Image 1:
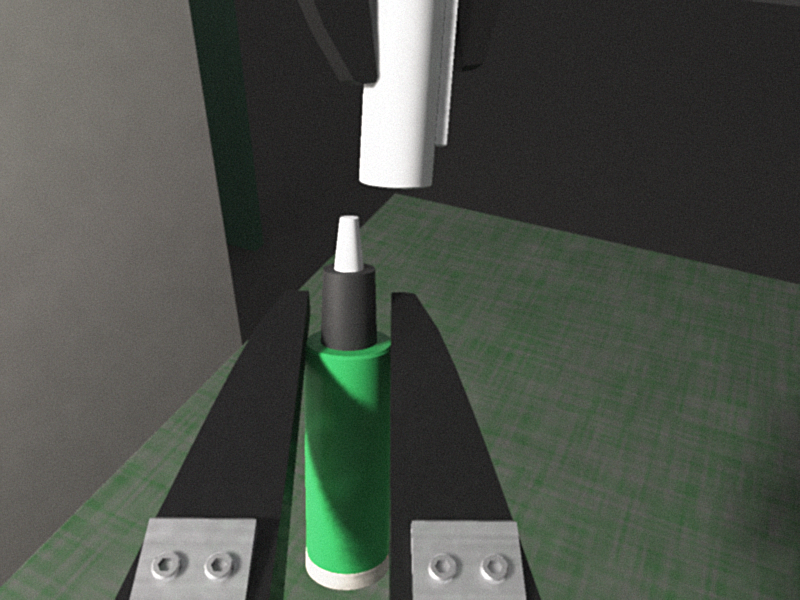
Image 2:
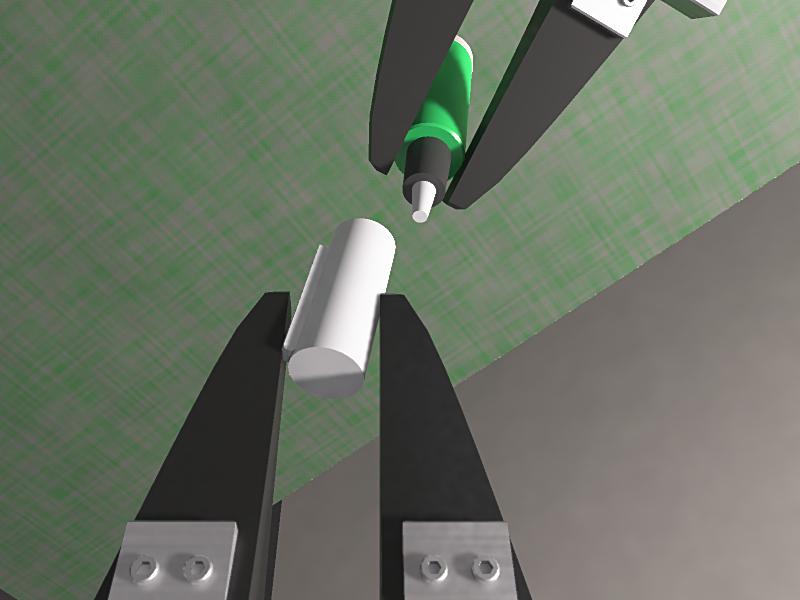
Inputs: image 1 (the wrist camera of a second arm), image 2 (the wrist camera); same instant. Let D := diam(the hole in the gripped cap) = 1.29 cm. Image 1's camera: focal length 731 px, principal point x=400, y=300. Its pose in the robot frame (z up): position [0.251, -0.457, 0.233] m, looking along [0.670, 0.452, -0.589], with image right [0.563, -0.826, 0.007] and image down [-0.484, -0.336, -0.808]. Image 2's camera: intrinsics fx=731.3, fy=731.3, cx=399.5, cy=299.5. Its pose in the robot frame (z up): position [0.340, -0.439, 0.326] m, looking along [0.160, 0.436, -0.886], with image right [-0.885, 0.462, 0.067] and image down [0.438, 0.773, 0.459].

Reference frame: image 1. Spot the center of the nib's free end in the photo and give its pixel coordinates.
x=349, y=217
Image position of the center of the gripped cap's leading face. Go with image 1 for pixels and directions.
x=395, y=183
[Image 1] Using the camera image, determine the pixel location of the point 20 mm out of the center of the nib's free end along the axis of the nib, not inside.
x=349, y=119
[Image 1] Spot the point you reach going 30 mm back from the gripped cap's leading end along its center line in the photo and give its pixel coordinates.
x=404, y=39
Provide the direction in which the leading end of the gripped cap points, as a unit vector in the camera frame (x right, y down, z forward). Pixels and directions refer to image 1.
[-0.06, 0.96, 0.28]
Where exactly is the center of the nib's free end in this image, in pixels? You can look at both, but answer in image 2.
x=420, y=216
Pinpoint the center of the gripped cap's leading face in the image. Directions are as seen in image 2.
x=363, y=243
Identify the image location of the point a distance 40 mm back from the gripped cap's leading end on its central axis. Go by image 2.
x=329, y=362
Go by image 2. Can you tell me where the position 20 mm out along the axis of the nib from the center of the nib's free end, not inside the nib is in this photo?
x=412, y=269
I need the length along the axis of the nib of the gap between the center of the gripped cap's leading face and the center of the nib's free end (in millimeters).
6 mm
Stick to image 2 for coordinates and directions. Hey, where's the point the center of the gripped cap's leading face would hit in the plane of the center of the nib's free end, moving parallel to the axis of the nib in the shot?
x=367, y=228
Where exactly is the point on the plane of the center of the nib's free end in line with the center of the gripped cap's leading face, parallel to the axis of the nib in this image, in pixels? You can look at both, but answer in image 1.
x=395, y=209
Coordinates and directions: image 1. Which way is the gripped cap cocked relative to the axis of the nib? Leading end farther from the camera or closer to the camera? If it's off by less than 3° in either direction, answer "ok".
ok
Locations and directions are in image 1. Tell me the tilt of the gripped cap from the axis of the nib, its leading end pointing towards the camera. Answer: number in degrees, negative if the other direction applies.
0
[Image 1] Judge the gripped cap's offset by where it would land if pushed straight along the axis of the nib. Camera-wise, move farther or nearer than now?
Nearer
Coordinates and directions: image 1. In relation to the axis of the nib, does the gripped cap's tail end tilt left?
No
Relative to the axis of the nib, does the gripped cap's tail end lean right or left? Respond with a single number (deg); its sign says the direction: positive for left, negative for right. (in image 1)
-2
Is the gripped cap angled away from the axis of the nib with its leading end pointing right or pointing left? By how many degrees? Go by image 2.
Right, 2°
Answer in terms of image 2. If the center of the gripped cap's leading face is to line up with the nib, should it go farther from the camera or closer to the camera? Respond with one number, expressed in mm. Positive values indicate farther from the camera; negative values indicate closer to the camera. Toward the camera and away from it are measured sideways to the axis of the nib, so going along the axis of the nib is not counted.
-7
